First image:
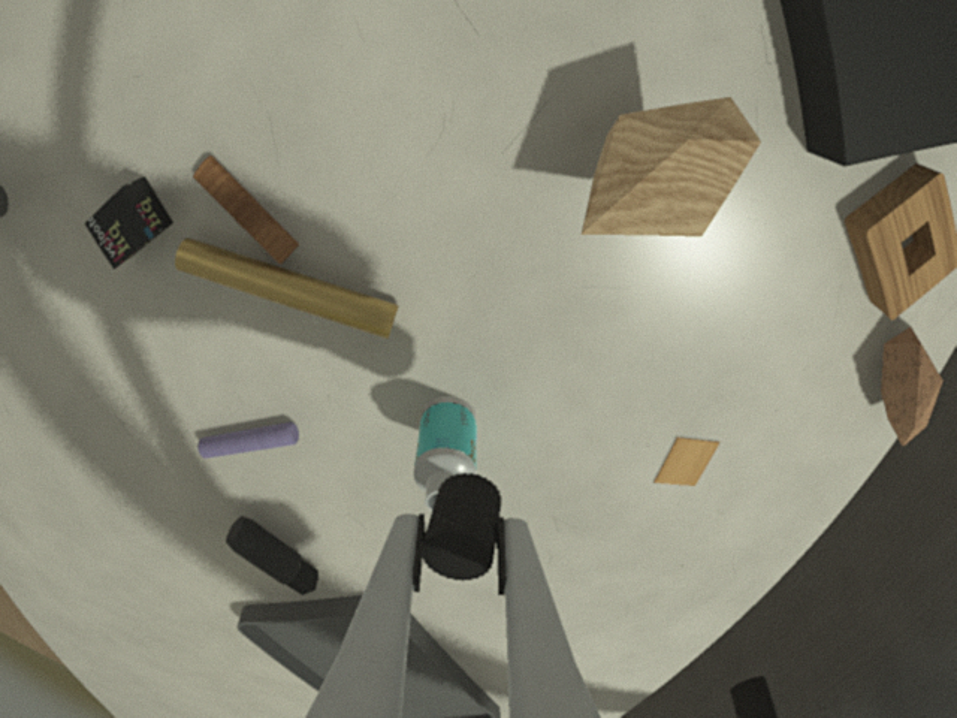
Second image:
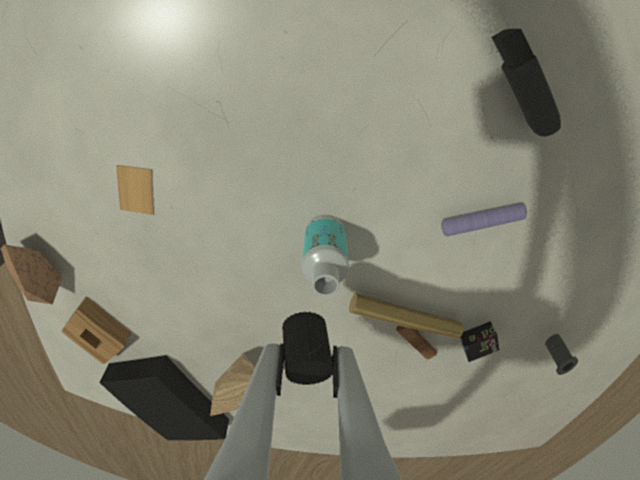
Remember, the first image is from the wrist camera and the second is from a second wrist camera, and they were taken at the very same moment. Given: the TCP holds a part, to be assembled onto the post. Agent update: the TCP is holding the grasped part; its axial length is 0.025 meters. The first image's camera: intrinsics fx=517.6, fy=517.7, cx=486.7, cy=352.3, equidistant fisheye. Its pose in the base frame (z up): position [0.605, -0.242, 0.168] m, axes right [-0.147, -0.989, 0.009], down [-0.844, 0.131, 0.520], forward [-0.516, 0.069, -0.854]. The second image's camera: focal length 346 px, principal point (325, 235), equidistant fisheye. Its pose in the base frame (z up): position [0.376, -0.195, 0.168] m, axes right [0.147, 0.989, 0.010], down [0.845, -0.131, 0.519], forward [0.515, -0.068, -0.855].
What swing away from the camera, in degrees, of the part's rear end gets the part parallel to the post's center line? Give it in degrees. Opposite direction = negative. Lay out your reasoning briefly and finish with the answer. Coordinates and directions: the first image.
Leading end at (469, 497)
20 mm back along its center line: (459, 543)
If it were straight, that would be at (468, 548)
The difference has a component of 4.2 px toward the camera
At about 2.11 px/mm, that's 4.2 / 2.11 = 2.0 mm
Its rear end leans asin(2.0 / 20) = 6° that way, so its leading end points away from the camera
Answer: 6

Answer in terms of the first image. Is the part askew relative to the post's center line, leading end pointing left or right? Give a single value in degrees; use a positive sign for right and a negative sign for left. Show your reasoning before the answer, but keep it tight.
Leading end at (469, 497)
20 mm back along its center line: (459, 543)
If it were straight, that would be at (468, 548)
The difference has a component of 9.3 px left
At about 3.57 px/mm, that's 9.3 / 3.57 = 2.6 mm
Its rear end leans asin(2.6 / 20) = 7° that way, so its leading end points right
Answer: 7

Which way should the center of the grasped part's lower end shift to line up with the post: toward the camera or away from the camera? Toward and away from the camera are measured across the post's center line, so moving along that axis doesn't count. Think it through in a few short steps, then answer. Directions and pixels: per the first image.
The first image: leading end at (469, 497), post at (442, 503)
The second image: leading end at (304, 325), post at (325, 285)
Let g be the gap along the axis, d the offset away from the first image's camera, and s the offset to the right in the first image
s ≈ 8.8 mm
In the first image it looks -2.4 mm out along the axis: 0.75 g + 0.67 d - 0.02 s = -2.4
In the second image it looks 18.1 mm out along the axis: 0.64 g - 0.77 d - 0.06 s = 18.1
Solving: g = 10.7 mm, d = -15.3 mm
Answer: away

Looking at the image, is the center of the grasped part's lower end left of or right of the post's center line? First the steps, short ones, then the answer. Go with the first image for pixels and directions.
Leading end at (469, 497), post at (442, 503)
Gap along the axis ≈ 10.8 mm
Pushed straight on, it lands at (470, 473)
Its miss has a component of 26.2 px right
Scale that way ≈ 2.99 px/mm
Offset = 26.2 / 2.99 = 8.8 mm
Answer: right

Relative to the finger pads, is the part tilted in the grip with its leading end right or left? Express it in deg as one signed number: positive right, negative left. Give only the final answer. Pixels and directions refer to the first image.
7
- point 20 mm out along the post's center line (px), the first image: (439, 549)
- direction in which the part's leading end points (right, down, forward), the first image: [0.11, -0.42, 0.90]
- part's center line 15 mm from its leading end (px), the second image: (307, 352)
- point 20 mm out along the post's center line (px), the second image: (326, 317)
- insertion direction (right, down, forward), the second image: [-0.01, -0.52, 0.85]
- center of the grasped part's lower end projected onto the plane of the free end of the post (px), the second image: (304, 309)

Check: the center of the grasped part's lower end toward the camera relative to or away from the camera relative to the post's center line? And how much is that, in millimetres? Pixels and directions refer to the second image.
15.0 mm away

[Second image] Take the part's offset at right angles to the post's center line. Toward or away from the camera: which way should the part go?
Toward the camera

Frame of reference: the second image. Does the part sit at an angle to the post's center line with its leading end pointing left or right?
left

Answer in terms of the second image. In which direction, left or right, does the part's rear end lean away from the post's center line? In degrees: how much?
7° right
